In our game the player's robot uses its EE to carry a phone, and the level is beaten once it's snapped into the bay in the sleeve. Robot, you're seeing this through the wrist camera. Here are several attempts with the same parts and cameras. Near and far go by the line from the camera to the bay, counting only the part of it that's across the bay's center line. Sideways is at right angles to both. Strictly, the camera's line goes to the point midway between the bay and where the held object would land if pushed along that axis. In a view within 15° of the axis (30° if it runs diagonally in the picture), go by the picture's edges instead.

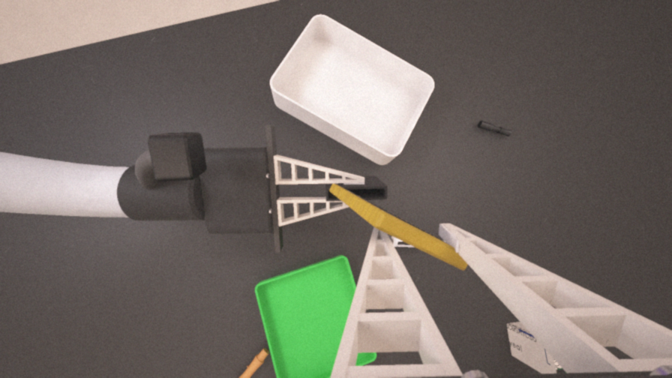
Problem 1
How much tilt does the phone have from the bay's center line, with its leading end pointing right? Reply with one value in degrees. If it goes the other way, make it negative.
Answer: -10
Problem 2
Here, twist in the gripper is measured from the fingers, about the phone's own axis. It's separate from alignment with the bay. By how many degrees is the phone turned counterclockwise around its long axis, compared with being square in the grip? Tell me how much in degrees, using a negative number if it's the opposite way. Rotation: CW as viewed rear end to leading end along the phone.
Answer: -29
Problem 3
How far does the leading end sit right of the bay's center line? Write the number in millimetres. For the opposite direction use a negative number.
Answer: -3.0
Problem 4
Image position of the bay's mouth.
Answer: (356, 193)
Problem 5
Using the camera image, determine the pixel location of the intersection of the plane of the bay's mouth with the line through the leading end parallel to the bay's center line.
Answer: (355, 198)
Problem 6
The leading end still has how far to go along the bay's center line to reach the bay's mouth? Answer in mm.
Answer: Can't tell exactly at this size: roughly 0 to 11 mm. A closer look would settle it.

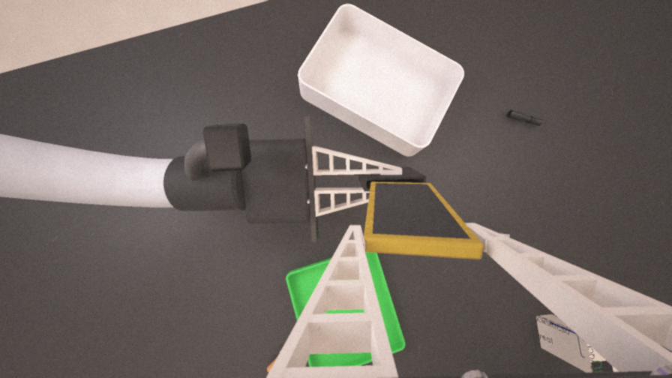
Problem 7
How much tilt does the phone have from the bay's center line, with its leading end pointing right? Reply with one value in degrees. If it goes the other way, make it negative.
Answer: 10
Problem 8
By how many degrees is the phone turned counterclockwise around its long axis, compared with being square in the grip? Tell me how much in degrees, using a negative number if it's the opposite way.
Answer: 0
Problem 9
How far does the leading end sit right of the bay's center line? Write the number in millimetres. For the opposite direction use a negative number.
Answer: 3.1
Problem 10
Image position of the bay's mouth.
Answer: (395, 184)
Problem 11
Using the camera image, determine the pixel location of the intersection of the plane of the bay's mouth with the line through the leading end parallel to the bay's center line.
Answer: (398, 184)
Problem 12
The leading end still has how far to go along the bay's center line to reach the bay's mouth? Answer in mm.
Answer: Can't tell exactly at this size: roughly 0 to 13 mm. A closer look would settle it.

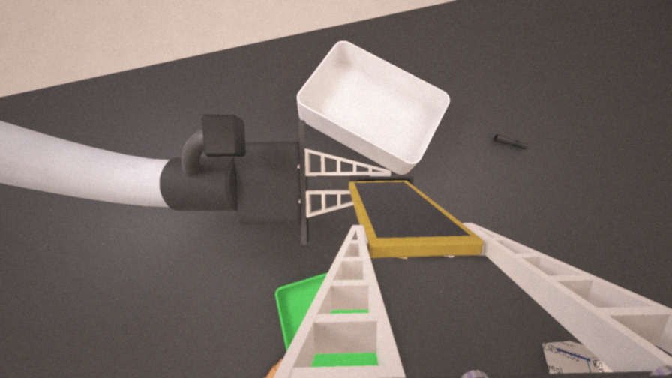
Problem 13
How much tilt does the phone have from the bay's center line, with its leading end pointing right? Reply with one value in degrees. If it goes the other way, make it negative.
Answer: -1
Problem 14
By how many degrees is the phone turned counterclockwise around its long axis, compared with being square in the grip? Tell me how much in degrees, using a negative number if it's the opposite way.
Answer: 0
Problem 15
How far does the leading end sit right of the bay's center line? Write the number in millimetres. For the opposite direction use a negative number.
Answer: -7.8
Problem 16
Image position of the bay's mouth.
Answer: (383, 183)
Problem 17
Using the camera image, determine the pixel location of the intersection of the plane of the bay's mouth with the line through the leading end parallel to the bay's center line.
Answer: (375, 184)
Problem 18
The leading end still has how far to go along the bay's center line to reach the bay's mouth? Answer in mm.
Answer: Can't tell exactly from nearly end-on: roughly 0 to 20 mm. A look from the side would help.

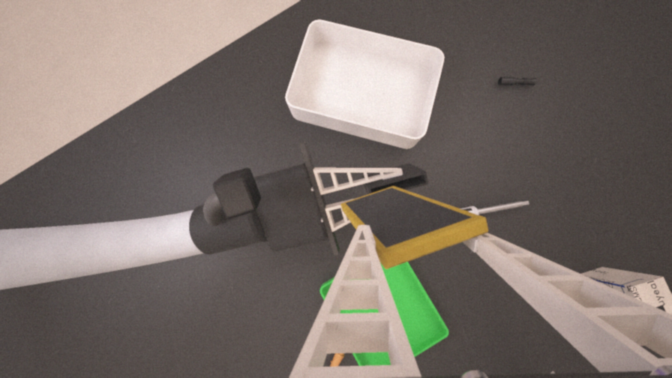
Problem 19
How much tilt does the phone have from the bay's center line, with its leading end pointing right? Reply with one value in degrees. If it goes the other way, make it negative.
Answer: -7
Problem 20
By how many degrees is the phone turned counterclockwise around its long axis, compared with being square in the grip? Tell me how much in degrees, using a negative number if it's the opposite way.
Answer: 16
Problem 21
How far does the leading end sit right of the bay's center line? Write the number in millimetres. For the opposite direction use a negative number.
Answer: -30.2
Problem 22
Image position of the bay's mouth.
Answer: (398, 185)
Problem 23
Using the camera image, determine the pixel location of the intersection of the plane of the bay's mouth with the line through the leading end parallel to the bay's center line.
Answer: (366, 194)
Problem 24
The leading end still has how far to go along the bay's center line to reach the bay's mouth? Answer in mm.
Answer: Can't tell exactly at this size: roughly 0 to 22 mm. A closer look would settle it.

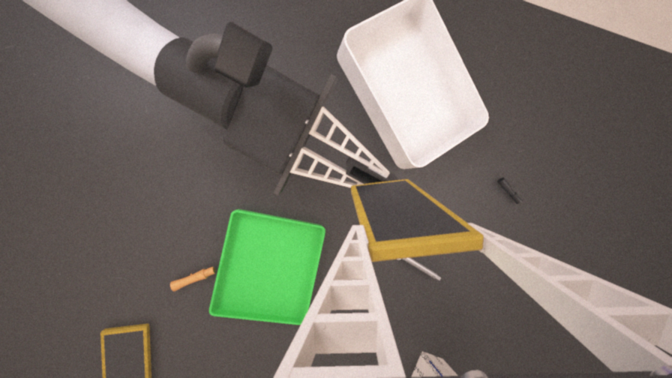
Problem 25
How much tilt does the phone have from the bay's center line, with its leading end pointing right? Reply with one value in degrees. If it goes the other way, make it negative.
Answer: -5
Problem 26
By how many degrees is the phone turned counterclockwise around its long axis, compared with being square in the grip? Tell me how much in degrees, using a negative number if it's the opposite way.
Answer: 6
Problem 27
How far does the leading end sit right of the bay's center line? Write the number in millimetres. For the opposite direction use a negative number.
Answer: 1.9
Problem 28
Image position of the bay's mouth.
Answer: (376, 182)
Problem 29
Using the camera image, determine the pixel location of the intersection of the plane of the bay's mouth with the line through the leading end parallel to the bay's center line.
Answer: (378, 184)
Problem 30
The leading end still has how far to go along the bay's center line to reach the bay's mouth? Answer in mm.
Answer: Can't tell exactly at this size: roughly 0 to 13 mm. A closer look would settle it.
